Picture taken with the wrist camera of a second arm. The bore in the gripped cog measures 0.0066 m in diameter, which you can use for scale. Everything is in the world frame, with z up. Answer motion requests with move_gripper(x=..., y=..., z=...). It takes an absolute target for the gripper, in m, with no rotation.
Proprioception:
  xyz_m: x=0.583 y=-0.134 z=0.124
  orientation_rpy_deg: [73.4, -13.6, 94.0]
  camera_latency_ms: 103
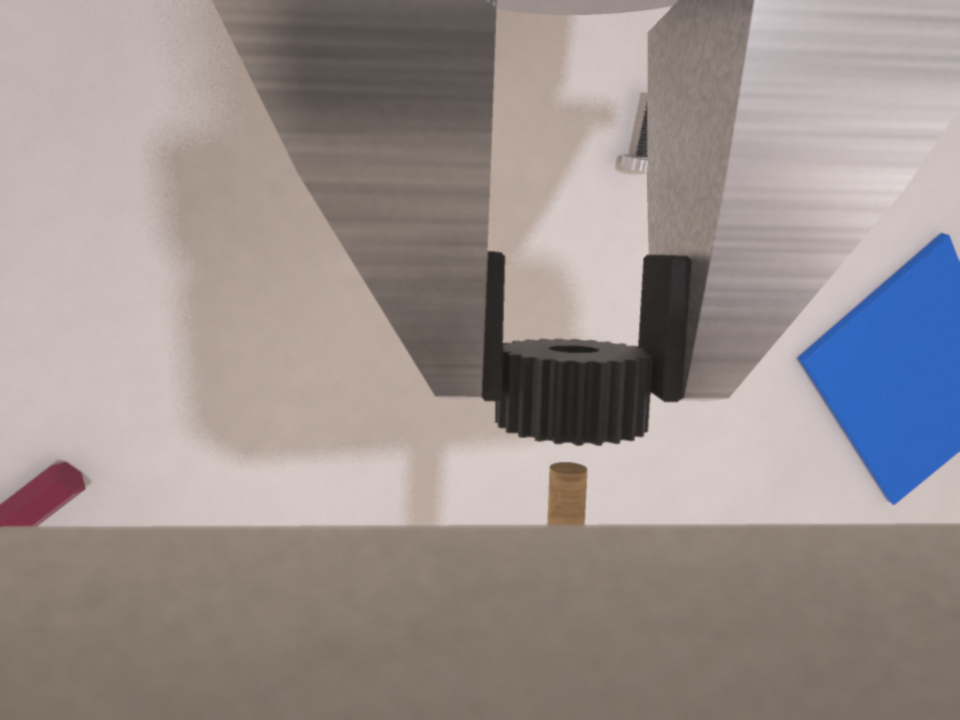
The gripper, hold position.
move_gripper(x=0.583, y=-0.134, z=0.124)
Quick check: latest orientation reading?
[73.4, -13.6, 94.0]
